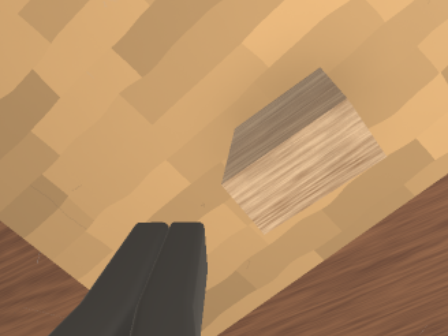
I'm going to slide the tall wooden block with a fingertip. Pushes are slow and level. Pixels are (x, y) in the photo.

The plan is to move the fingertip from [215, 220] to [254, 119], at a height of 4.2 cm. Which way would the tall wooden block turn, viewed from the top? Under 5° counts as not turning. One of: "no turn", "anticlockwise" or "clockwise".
clockwise
